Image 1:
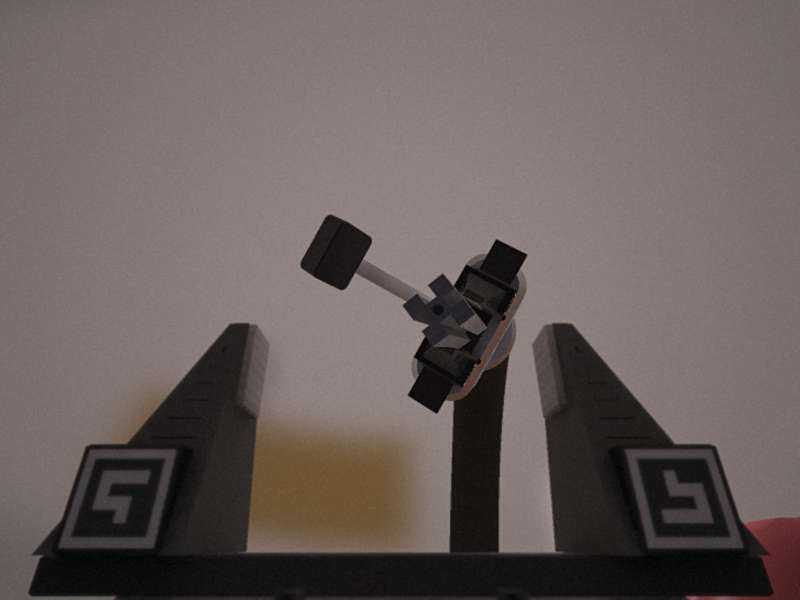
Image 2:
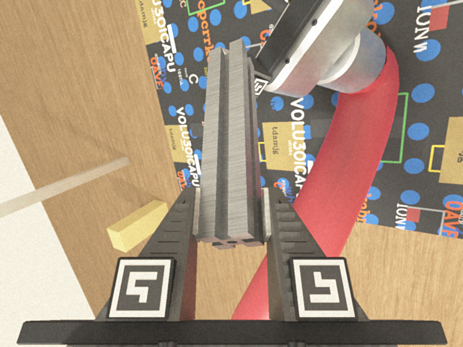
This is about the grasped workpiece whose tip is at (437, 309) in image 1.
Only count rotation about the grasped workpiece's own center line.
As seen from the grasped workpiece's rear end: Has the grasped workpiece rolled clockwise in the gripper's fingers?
No
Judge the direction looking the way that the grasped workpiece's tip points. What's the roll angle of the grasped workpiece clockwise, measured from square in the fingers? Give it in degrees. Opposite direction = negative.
-23
